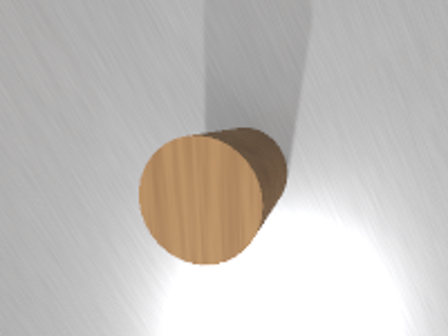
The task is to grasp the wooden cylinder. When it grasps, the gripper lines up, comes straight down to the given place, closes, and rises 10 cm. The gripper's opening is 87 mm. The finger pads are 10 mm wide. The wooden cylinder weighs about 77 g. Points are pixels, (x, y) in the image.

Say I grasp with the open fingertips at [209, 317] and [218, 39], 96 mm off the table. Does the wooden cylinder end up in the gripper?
Yes
